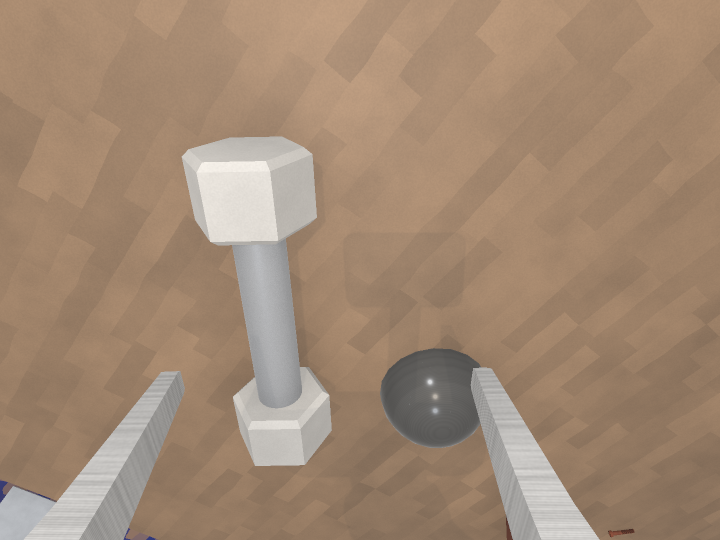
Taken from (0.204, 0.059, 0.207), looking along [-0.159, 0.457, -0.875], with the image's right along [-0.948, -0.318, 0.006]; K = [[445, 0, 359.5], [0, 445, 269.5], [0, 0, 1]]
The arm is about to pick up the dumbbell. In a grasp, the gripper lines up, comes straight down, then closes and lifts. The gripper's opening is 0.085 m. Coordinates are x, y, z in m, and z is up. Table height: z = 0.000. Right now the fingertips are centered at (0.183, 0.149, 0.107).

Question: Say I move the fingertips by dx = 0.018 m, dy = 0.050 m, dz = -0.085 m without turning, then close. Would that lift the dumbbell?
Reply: Yes
